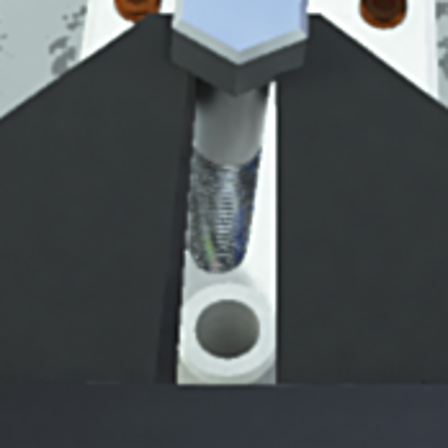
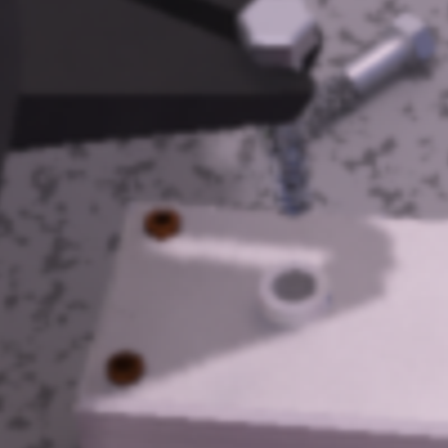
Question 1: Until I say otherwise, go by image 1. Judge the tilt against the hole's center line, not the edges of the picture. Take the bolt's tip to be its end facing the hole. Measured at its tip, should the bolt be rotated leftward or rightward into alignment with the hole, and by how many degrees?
Rightward, 5°

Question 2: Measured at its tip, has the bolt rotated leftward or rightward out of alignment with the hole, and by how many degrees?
Leftward, 5°

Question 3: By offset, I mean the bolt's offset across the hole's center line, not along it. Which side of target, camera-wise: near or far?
Far.

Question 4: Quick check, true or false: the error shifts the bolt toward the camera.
False

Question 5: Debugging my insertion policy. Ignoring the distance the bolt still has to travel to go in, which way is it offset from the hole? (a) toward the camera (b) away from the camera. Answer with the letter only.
b
